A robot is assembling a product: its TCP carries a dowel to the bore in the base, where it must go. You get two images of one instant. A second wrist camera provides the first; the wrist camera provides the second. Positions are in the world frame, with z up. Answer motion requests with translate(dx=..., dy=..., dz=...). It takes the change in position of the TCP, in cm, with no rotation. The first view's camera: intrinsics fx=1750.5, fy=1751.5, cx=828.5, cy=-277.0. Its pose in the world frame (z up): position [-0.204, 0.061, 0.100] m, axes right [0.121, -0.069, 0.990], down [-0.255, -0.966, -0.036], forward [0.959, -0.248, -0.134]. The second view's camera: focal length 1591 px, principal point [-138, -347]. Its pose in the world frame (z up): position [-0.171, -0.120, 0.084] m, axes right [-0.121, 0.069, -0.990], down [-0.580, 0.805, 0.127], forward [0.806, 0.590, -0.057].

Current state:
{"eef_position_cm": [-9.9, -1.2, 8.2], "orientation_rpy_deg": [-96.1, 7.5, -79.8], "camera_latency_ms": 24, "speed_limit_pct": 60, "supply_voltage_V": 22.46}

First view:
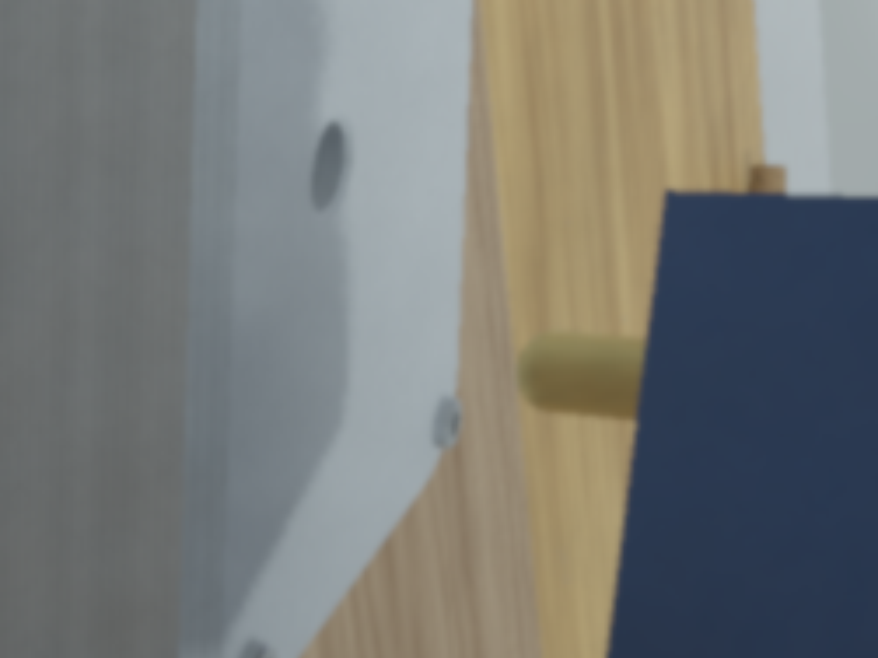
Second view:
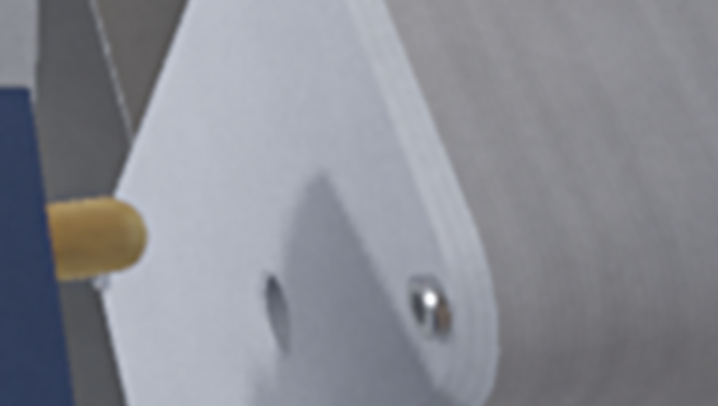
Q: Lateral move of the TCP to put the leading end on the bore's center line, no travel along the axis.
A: translate(dx=0.0, dy=1.4, dz=0.1)

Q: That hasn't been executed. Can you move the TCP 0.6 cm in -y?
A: translate(dx=0.0, dy=-0.6, dz=0.0)
